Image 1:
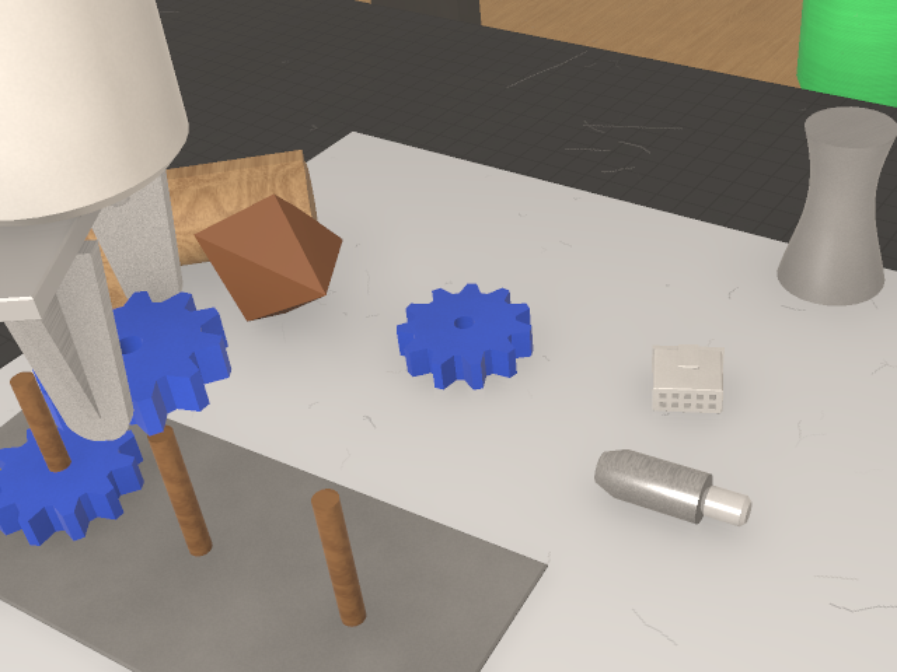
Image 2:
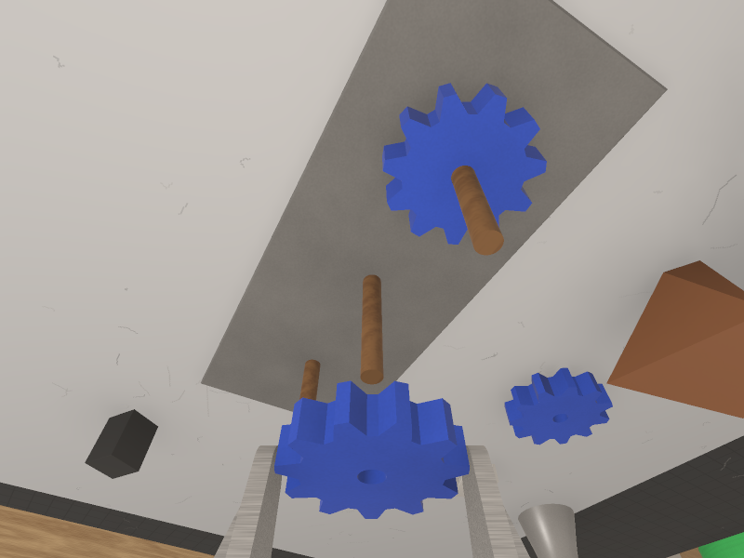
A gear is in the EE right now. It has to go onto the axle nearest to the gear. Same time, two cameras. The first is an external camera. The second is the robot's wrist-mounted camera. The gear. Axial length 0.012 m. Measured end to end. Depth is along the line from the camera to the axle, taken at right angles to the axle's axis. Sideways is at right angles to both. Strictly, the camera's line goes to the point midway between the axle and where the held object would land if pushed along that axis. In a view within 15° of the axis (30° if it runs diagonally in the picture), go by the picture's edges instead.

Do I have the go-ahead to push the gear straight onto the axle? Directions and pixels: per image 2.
Yes. It's lined up and straight, so push it straight on.
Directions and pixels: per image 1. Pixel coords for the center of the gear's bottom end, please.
(140, 378)
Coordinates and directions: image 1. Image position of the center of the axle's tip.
(160, 433)
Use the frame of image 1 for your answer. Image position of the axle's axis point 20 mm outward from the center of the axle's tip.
(141, 382)
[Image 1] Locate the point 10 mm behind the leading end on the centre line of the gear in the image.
(130, 350)
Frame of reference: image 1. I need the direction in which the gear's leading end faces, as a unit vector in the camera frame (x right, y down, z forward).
[0.10, 0.79, 0.61]
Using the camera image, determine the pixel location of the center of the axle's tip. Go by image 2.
(371, 377)
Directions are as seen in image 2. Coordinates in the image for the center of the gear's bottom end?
(371, 436)
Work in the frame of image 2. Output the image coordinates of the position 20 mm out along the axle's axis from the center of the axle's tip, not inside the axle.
(371, 431)
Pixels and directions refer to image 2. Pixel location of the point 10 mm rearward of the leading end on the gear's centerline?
(371, 469)
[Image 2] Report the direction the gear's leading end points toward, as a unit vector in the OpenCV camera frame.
[0.00, -0.62, 0.78]
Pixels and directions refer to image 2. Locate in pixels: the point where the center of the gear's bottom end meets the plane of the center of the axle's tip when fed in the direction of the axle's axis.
(371, 377)
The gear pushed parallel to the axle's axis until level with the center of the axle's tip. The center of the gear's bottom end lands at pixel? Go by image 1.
(160, 433)
